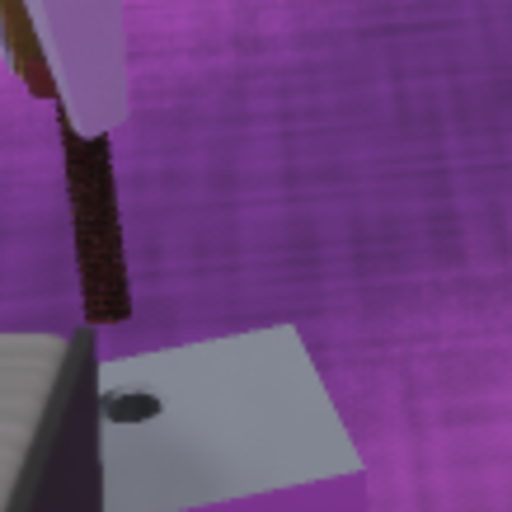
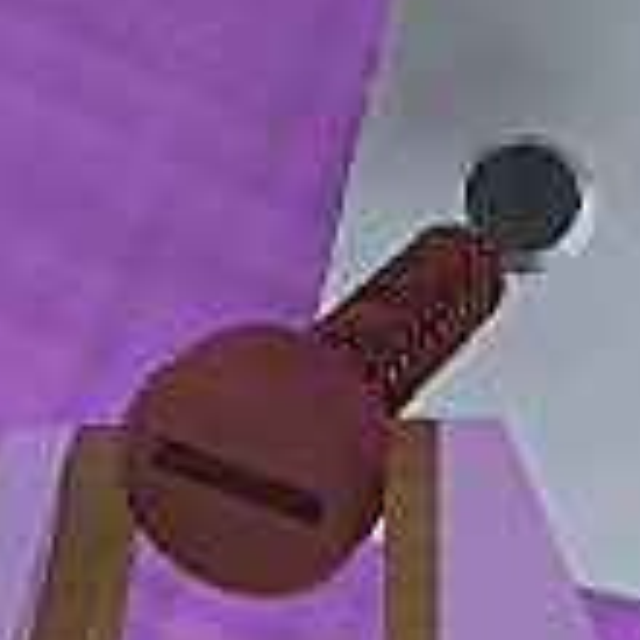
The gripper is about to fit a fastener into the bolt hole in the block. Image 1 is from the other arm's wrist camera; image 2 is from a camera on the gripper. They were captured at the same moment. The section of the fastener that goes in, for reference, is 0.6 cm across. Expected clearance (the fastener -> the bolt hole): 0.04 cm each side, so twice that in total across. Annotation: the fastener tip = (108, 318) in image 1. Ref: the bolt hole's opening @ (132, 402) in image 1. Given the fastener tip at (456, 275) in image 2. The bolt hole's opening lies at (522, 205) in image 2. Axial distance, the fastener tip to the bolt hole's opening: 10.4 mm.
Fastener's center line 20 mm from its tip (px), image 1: (87, 155)
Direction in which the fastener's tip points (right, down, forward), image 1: [0.09, 0.94, 0.32]
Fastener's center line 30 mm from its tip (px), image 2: (256, 463)
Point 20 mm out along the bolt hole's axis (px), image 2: (516, 347)
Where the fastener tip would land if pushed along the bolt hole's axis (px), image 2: (463, 205)
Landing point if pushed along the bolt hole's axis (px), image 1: (119, 390)
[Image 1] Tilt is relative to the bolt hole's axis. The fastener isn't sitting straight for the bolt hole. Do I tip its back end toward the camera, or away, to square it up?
Toward
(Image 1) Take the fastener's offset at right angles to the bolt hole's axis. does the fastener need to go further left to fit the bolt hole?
no
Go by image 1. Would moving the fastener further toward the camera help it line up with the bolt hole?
Yes
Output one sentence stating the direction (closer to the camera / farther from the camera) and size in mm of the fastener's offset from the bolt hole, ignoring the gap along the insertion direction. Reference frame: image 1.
The fastener is 3.2 mm farther from the camera.
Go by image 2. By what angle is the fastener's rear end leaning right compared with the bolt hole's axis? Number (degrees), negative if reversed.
-15
